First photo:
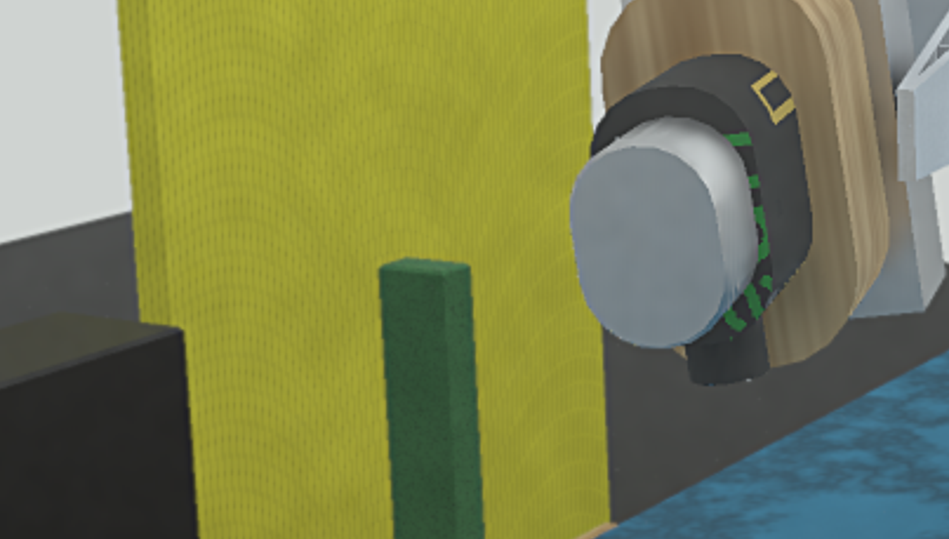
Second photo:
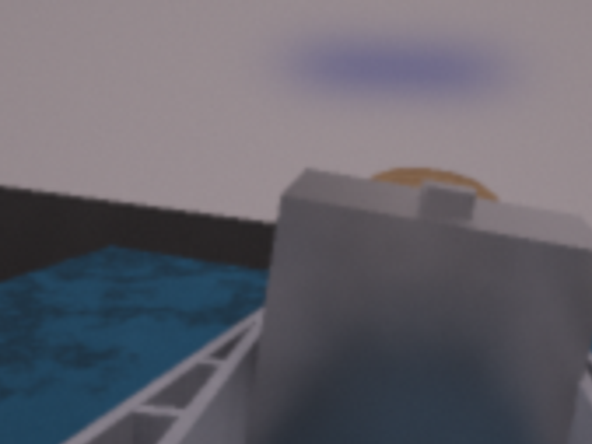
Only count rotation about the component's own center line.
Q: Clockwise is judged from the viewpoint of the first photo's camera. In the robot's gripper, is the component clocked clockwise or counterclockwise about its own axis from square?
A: Counterclockwise
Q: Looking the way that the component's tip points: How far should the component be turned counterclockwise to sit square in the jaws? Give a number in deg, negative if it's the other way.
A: 7
